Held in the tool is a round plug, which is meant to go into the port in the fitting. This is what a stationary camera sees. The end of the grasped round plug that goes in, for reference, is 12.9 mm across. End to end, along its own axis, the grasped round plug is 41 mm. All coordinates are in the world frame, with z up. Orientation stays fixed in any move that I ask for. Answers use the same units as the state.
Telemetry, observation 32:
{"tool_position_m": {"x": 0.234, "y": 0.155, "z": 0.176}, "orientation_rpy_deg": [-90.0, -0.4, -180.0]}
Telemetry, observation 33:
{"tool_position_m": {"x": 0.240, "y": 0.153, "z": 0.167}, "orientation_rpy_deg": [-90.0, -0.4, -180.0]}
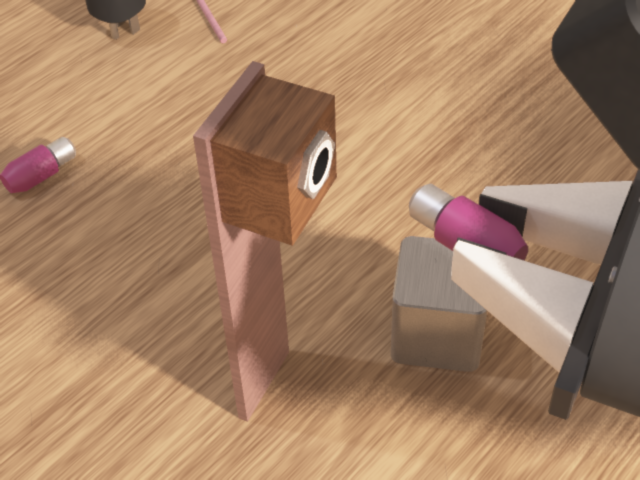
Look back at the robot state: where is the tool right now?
{"x": 0.240, "y": 0.153, "z": 0.167}
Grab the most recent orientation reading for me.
[-90.0, -0.4, -180.0]
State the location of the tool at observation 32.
{"x": 0.234, "y": 0.155, "z": 0.176}
